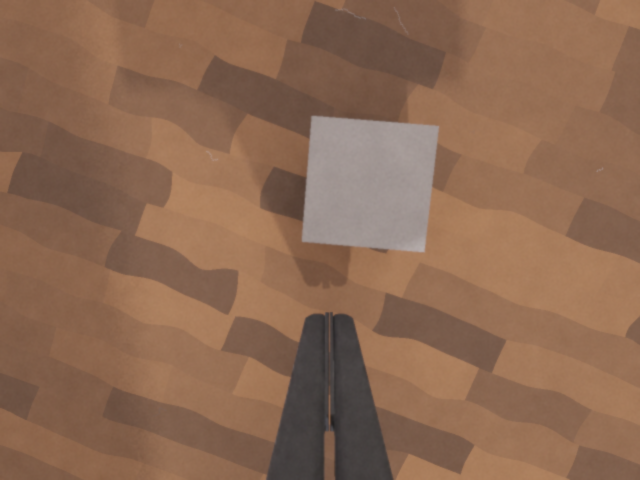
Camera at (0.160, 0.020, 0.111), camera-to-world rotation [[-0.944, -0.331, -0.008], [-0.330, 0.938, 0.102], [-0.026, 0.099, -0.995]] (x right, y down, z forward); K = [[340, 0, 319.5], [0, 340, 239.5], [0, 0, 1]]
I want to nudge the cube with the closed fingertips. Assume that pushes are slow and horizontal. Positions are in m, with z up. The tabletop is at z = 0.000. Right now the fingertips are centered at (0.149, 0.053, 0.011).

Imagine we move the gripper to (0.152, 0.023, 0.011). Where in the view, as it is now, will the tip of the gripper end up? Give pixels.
(352, 226)

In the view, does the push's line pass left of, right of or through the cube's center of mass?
Through it

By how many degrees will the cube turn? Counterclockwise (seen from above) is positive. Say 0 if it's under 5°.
0
